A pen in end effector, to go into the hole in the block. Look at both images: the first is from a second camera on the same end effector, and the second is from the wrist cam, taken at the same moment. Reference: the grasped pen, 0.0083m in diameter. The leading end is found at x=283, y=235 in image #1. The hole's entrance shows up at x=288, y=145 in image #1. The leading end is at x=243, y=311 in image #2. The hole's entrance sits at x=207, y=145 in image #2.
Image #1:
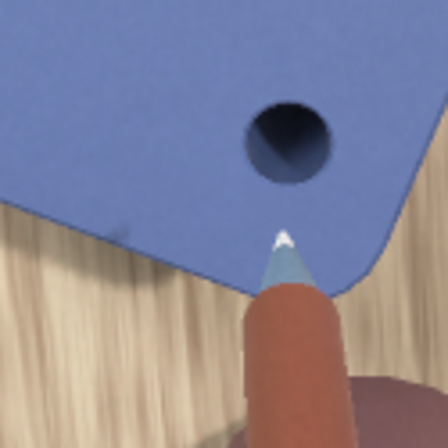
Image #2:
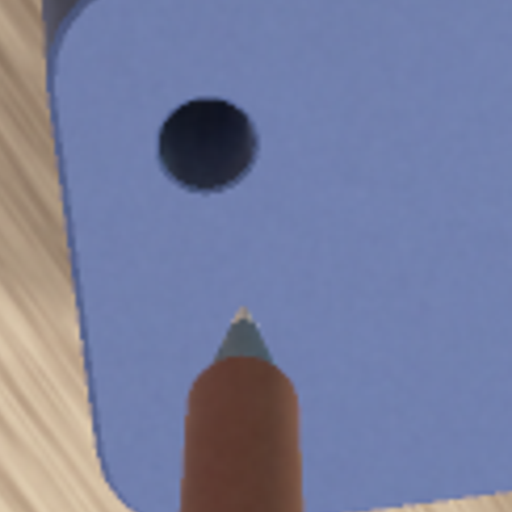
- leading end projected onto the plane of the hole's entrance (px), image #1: x=290, y=138
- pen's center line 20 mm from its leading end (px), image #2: x=242, y=410
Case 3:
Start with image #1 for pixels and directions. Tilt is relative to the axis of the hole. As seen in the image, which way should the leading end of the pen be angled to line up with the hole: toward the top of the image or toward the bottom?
bottom
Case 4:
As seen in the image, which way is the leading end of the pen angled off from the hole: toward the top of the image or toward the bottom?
top
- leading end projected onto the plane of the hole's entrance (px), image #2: x=208, y=152
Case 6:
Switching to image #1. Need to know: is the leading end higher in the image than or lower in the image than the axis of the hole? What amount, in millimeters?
0.7 mm higher
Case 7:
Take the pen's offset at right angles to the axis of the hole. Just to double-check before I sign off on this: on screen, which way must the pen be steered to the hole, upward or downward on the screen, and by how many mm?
Downward, 0.7 mm
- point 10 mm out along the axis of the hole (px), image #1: x=286, y=169
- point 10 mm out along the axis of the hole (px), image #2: x=216, y=184
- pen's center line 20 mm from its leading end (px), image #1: x=291, y=329
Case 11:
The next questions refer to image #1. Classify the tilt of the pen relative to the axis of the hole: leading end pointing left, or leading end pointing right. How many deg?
3.4 degrees left
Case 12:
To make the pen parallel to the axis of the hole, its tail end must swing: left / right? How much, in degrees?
3.4 degrees left
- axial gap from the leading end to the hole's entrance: 35.6 mm
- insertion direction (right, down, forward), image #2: [-0.10, -0.34, 0.94]
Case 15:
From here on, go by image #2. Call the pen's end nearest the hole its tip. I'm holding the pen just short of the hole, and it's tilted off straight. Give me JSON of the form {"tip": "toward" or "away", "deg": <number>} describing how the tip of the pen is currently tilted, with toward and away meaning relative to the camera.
{"tip": "away", "deg": 4.9}
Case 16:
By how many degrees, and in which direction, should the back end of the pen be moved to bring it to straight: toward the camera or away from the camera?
4.9°, away from the camera
